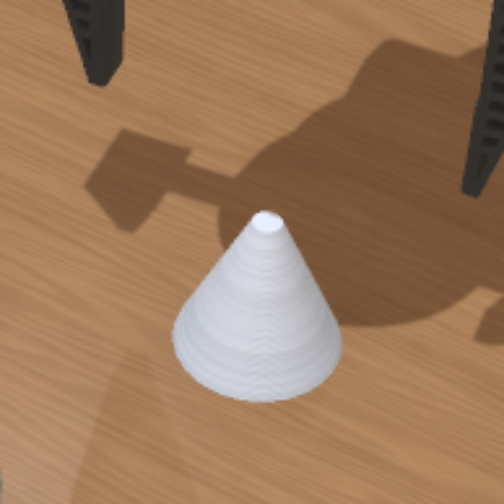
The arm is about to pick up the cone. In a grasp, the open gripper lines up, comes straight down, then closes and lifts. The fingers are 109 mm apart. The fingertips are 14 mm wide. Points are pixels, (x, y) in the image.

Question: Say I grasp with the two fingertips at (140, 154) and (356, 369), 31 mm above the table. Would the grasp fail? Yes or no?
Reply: No
